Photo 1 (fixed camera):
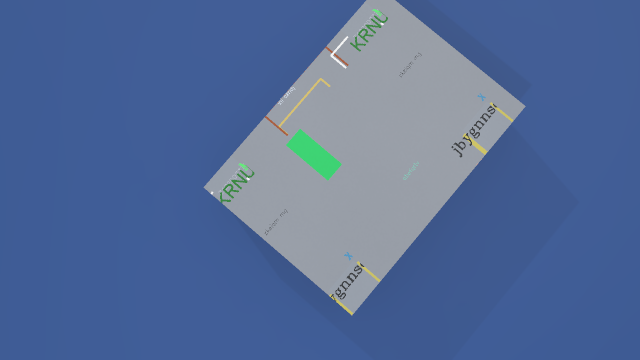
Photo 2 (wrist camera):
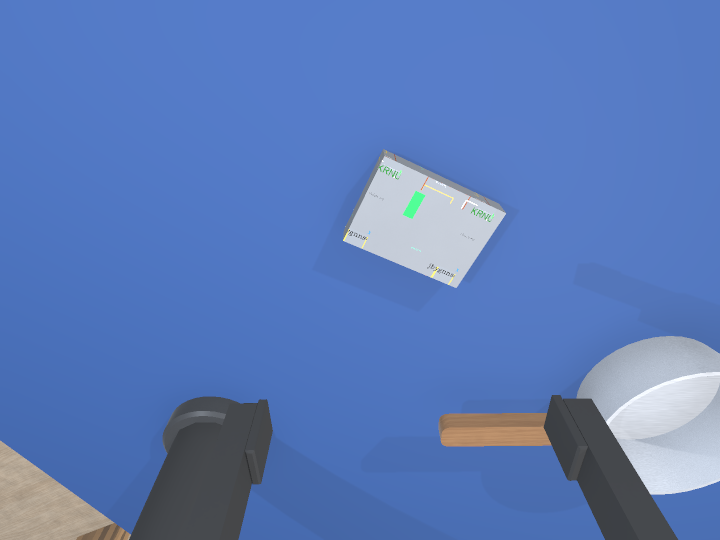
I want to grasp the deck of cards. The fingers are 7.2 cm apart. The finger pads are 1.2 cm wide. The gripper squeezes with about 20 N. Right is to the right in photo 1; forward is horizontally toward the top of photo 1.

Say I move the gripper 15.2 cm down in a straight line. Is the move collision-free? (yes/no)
yes
